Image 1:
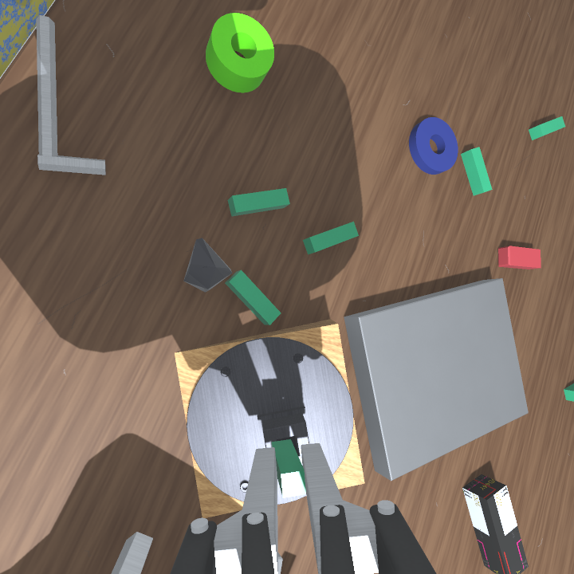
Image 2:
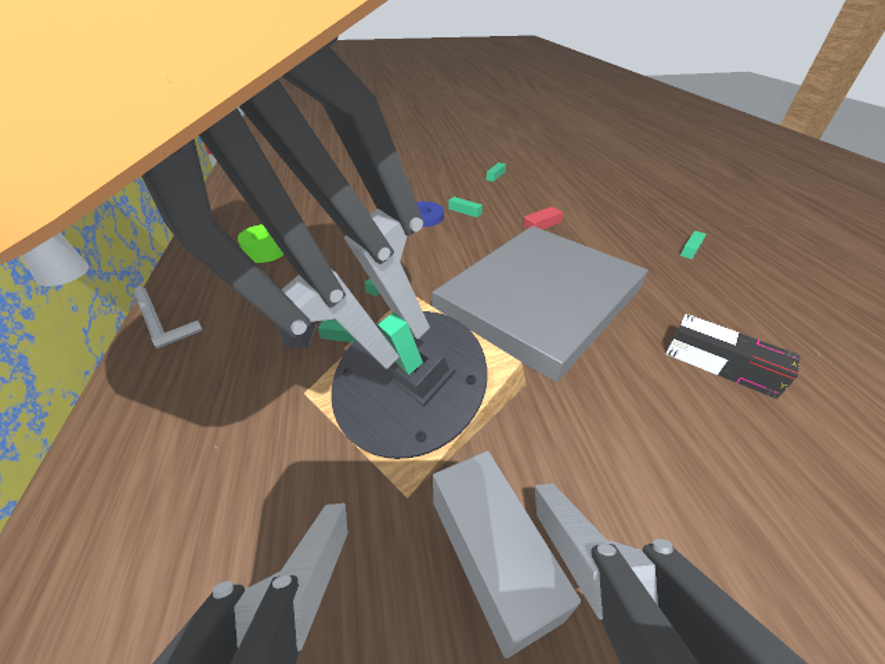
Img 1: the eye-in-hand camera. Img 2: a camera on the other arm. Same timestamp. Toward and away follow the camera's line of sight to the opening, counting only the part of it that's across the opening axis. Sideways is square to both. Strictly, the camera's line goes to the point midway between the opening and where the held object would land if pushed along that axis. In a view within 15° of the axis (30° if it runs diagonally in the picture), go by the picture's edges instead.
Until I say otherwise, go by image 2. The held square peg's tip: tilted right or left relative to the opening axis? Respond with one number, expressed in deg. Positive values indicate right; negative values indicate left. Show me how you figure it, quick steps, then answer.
Tip at (409, 363)
30 mm back along its center line: (393, 325)
If it were straight, that would be at (389, 328)
The difference has a component of 4.6 px right
At about 2.44 px/mm, that's 4.6 / 2.44 = 1.9 mm
Its back end leans asin(1.9 / 30) = 4° that way, so its tip points left
Final answer: -4

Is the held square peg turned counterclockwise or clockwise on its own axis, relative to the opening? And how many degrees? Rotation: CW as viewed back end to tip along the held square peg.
Clockwise, 5°

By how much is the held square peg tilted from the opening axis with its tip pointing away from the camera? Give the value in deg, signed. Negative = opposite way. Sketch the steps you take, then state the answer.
If it were straight, the held square peg would be seen about 34° from end-on
It's seen about 35° from end-on
Its back end leans 35 - 34 = 1° farther from the camera, so its tip points closer to the camera
Final answer: -1

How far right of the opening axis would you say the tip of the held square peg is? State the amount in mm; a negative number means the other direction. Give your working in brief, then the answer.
Tip at (409, 363), opening at (414, 360)
Gap along the axis ≈ 1.4 mm
Pushed straight in, it lands at (410, 364)
Its miss has a component of 5.9 px left
Scale that way ≈ 2.11 px/mm
Offset = 5.9 / 2.11 = 2.8 mm
Final answer: -2.8
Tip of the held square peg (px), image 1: (281, 450)
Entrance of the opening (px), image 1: (288, 447)
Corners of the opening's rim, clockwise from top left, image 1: (276, 439), (296, 435), (299, 455), (279, 460)
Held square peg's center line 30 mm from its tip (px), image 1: (293, 482)
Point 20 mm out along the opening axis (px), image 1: (292, 467)
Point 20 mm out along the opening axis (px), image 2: (402, 338)
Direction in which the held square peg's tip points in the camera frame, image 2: [0.17, 0.59, 0.79]
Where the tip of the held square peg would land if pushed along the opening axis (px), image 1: (281, 449)
